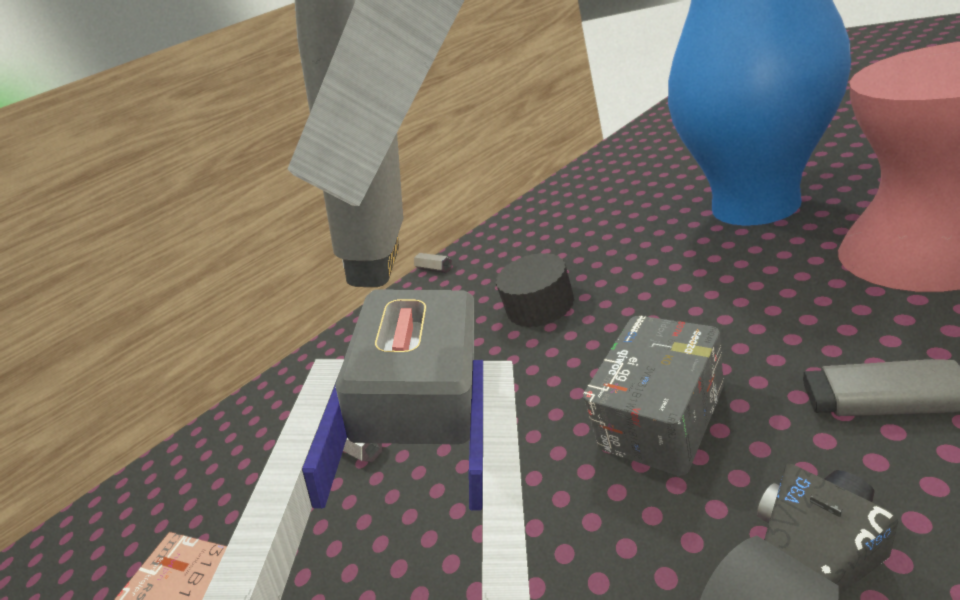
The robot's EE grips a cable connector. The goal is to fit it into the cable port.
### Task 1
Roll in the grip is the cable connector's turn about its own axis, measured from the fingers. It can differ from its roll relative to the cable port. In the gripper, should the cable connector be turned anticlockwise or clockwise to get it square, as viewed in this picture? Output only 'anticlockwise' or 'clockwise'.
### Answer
anticlockwise
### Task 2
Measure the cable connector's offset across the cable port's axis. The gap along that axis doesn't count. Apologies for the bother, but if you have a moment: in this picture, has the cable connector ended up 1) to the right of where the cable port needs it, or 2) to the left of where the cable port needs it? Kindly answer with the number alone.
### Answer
2
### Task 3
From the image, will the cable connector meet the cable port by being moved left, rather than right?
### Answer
No
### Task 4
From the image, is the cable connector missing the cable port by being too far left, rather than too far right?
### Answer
Yes
